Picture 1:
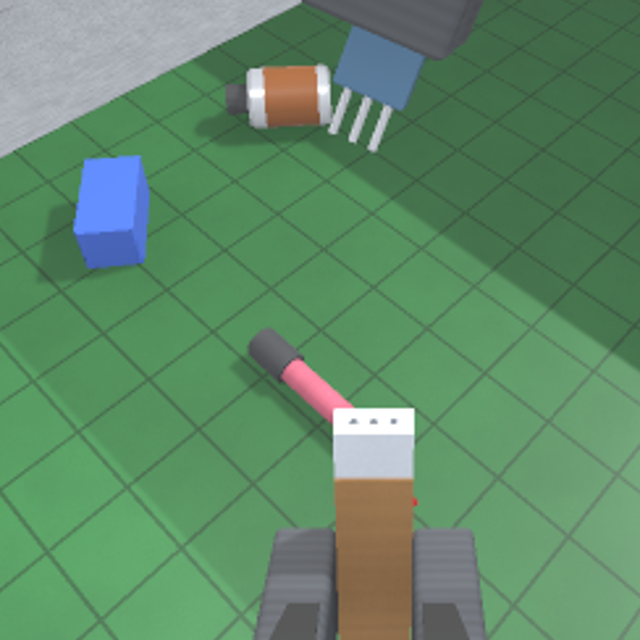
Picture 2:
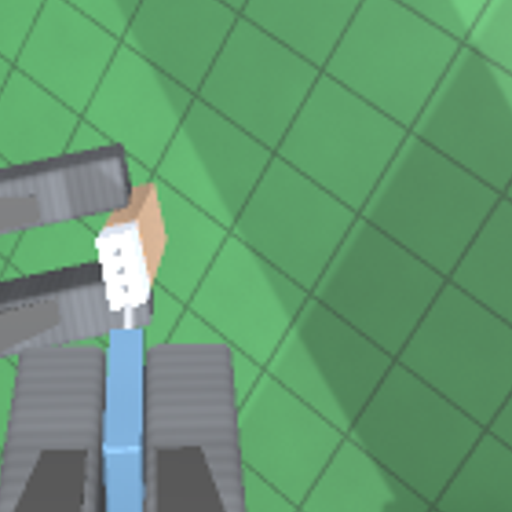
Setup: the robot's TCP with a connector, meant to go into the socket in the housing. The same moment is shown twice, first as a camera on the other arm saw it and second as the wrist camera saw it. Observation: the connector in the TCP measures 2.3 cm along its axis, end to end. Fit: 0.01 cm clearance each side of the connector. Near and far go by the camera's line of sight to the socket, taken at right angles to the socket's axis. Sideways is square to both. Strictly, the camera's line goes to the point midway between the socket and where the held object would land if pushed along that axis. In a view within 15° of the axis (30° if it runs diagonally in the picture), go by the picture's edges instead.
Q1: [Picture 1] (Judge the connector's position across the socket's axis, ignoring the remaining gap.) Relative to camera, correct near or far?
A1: Near
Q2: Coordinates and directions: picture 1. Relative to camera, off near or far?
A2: Far
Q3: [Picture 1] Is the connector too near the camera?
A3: No
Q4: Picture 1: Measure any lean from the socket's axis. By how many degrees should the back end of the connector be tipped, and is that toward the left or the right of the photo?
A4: 21°, toward the left.
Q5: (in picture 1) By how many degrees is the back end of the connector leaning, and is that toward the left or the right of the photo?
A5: 21°, toward the right.
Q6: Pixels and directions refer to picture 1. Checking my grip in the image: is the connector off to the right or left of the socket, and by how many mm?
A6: Left, 2.2 mm
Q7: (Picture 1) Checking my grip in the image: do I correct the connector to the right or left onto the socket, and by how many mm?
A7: Right, 2.2 mm
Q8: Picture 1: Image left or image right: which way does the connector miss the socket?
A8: Image left
